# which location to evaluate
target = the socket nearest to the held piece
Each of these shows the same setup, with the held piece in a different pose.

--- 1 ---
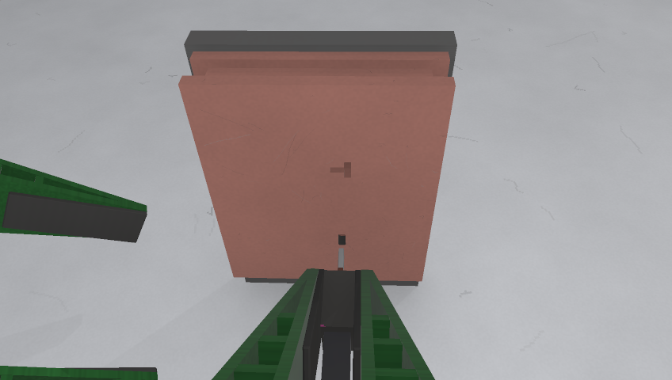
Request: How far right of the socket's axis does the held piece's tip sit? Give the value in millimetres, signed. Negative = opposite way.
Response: 0.0
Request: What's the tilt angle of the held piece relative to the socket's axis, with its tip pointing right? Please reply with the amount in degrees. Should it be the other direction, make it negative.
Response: 0
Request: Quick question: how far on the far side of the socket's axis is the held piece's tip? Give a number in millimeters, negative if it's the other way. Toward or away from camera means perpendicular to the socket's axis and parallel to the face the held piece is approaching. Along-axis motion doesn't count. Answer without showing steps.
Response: 0.0
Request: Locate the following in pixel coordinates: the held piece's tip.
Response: (341, 252)
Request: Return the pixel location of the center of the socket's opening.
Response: (342, 239)

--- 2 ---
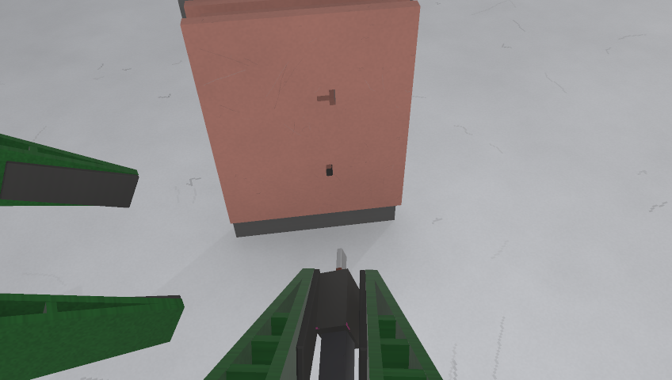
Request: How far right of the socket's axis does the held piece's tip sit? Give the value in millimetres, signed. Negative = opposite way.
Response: -0.5
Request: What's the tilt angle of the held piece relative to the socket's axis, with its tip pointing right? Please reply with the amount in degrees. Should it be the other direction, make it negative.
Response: 10
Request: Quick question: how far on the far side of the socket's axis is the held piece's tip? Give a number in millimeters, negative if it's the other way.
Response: 2.8
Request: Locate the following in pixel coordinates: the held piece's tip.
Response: (341, 252)
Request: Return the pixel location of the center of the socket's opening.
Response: (329, 170)

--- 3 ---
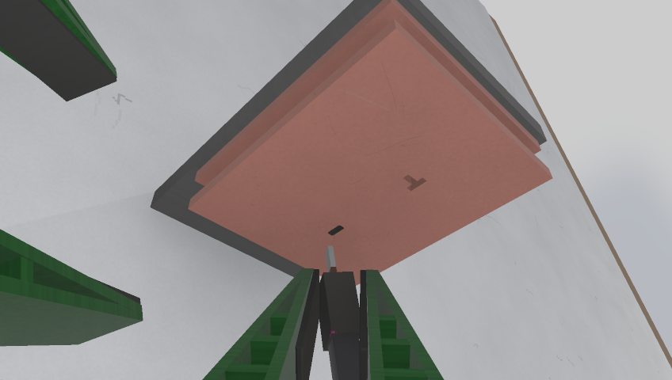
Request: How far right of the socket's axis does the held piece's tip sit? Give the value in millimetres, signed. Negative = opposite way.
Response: -1.8
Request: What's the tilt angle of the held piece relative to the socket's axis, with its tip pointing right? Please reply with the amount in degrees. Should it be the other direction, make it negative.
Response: -7
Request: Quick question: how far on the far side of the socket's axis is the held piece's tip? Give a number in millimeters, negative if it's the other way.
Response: 3.2
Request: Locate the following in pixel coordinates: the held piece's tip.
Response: (328, 249)
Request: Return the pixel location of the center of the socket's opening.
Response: (335, 230)

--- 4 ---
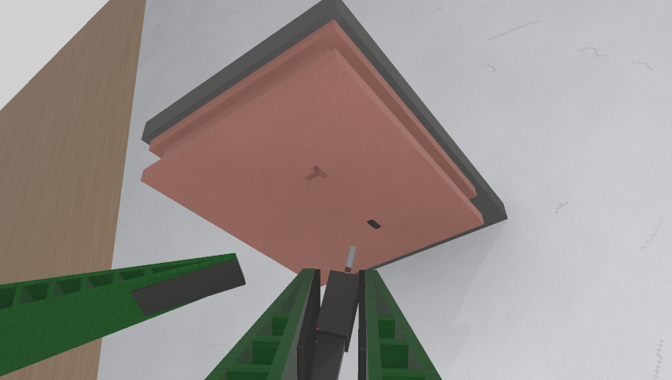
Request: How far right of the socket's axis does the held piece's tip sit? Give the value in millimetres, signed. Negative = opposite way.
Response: -5.7
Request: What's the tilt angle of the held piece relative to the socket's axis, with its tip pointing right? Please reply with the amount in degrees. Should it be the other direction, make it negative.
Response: 15
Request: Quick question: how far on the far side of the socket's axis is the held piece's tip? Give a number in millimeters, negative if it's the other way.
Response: 1.5
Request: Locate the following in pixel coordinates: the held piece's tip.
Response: (353, 249)
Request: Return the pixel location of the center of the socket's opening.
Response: (373, 224)

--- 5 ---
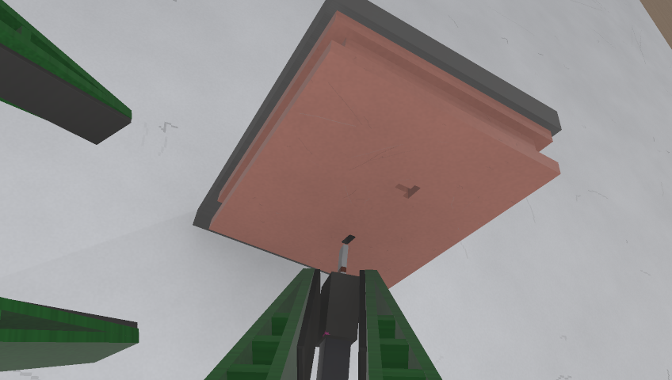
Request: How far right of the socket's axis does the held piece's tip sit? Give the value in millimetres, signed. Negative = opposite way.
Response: -0.9
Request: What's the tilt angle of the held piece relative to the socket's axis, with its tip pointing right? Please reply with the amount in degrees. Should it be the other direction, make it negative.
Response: 0
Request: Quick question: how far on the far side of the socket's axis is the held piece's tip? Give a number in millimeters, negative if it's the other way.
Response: -0.5
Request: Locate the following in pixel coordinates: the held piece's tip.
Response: (343, 247)
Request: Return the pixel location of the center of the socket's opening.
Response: (348, 239)

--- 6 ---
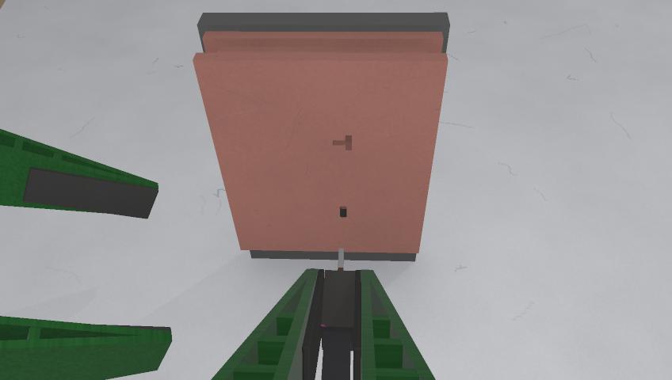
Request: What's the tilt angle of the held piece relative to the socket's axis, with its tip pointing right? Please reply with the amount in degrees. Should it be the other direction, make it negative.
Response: 0
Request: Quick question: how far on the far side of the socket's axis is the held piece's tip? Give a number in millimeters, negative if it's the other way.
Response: -1.2
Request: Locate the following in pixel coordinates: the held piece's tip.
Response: (341, 252)
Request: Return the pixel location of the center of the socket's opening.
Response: (343, 211)

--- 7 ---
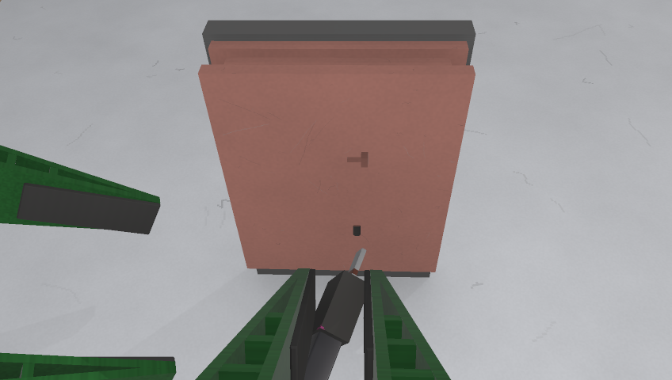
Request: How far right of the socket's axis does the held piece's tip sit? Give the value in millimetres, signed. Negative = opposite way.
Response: 1.2
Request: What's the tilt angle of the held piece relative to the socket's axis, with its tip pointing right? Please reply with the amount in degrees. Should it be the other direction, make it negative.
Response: 19
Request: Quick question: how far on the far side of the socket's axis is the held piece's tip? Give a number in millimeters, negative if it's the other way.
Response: -0.4
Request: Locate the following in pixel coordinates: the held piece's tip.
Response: (361, 251)
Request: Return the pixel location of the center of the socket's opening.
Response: (356, 230)
